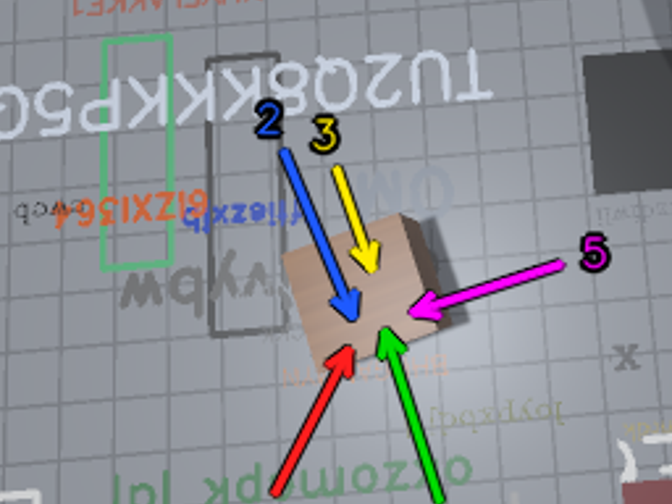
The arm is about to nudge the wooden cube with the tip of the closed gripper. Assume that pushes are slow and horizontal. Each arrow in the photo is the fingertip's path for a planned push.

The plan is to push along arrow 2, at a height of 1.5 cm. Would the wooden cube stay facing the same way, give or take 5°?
No.
